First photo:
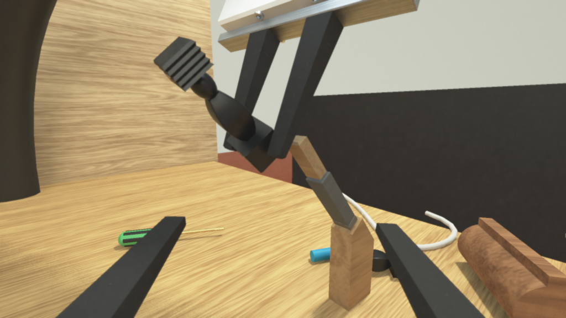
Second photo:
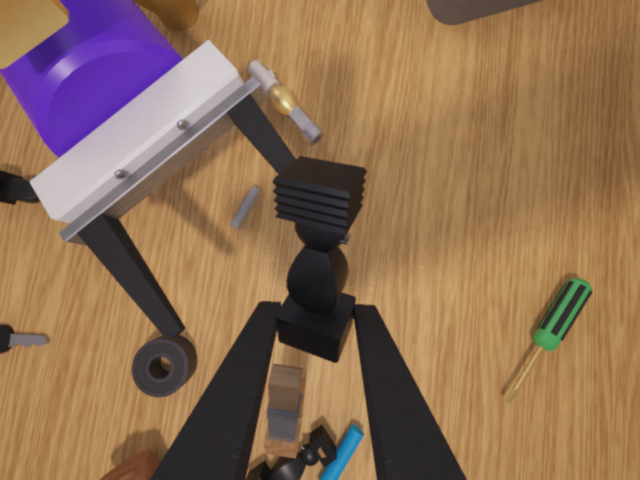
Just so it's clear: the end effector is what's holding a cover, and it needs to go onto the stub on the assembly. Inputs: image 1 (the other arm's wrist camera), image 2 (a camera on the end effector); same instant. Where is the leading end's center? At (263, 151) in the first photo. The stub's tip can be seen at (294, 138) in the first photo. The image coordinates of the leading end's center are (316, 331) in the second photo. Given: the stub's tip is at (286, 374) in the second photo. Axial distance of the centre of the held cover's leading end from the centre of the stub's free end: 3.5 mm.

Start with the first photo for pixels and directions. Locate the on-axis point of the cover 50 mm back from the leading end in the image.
(186, 66)

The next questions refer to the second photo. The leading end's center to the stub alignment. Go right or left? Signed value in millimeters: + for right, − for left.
-8

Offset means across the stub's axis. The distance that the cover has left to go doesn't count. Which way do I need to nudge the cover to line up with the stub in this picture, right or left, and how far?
Left, 8 mm

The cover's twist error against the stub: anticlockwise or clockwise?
The twist error is clockwise.

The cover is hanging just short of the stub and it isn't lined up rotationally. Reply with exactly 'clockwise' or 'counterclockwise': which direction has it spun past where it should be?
clockwise

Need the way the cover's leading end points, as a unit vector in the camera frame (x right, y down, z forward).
[-0.03, 0.79, 0.61]

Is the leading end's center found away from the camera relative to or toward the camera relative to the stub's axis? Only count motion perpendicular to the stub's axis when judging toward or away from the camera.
Away

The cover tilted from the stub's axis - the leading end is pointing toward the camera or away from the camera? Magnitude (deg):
Toward, 7.7 deg

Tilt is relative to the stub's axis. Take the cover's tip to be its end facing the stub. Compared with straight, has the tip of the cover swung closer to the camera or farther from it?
closer

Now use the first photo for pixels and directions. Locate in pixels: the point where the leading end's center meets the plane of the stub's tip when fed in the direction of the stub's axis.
(267, 156)

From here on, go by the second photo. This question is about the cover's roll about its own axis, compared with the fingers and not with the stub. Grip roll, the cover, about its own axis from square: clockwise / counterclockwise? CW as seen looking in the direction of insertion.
Clockwise

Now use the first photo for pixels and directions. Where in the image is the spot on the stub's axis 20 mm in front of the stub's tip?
(273, 104)

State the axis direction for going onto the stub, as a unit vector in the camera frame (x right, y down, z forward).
[0.48, 0.68, 0.56]

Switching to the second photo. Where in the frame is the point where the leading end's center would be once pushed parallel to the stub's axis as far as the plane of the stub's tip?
(315, 336)
